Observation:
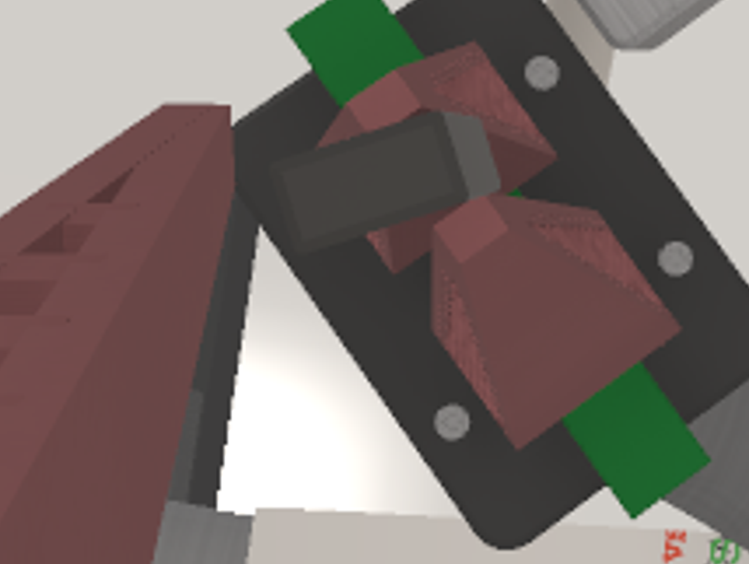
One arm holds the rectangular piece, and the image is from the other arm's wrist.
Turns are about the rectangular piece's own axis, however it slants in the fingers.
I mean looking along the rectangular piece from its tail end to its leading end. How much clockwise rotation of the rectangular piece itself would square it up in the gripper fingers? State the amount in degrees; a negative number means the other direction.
18
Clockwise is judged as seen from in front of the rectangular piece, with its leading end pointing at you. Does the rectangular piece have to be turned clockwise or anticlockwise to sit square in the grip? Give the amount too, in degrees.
18° anticlockwise
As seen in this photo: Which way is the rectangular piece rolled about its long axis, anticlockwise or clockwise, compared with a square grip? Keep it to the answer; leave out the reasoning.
Clockwise
